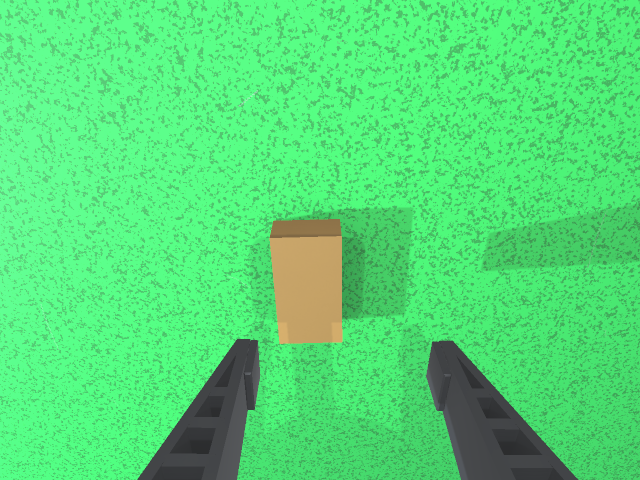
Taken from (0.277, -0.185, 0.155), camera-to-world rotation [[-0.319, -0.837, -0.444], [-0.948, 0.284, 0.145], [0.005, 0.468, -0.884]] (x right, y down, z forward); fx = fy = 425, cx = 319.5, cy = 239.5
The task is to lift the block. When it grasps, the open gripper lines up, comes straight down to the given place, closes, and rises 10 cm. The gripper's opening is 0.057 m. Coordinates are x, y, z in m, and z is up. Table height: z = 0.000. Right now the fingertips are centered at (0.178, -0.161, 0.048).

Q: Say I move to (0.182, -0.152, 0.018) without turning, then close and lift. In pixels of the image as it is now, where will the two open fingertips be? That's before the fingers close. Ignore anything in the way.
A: (242, 303) and (386, 304)

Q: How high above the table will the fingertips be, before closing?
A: 0.018 m

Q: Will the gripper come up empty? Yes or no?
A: Yes

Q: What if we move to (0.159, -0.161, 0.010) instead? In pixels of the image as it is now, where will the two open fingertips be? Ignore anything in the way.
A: (286, 327) and (417, 328)

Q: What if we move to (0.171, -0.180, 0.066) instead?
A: (320, 399) and (510, 400)

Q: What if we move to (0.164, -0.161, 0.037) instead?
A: (277, 363) and (429, 364)

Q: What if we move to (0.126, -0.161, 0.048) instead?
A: (310, 452) and (456, 453)

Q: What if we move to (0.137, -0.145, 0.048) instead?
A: (262, 442) and (410, 443)
